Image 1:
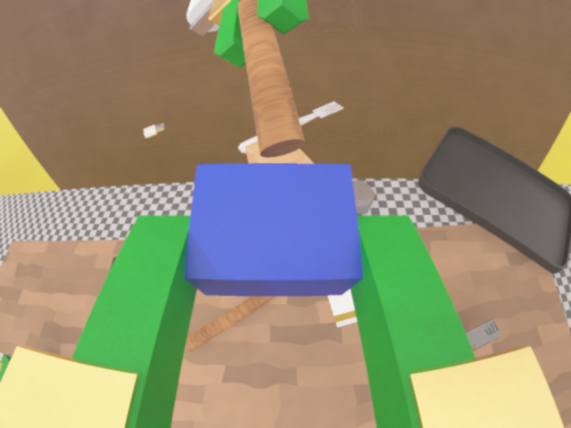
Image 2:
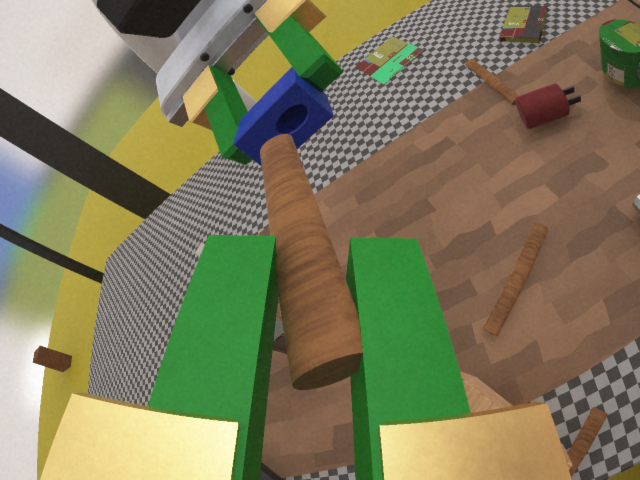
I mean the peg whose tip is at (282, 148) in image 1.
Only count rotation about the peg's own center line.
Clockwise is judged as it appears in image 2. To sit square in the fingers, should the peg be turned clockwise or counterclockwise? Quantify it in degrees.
28° clockwise
